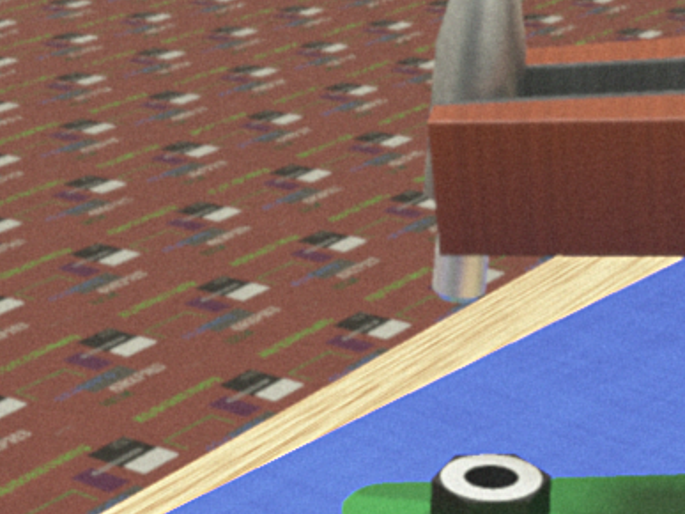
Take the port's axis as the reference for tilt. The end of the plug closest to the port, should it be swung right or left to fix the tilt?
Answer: It should be swung right.

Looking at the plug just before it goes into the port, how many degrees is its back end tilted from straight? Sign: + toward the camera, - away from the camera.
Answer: -1.8°

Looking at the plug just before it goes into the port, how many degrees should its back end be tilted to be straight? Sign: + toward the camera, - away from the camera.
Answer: +1.8°

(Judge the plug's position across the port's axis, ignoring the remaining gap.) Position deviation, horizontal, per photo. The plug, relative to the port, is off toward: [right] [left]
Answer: Left
